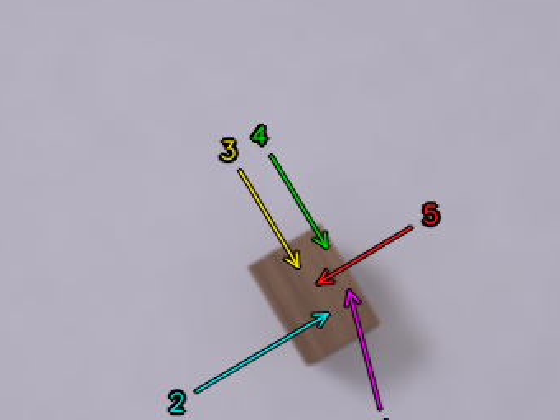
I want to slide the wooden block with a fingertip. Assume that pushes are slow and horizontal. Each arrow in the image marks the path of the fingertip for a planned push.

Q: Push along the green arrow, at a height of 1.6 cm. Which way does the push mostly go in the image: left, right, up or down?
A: down

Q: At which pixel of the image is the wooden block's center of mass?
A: (317, 298)

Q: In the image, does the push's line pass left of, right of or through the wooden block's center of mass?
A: Right of it

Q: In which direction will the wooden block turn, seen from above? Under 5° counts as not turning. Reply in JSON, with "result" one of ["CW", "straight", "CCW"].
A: {"result": "CW"}
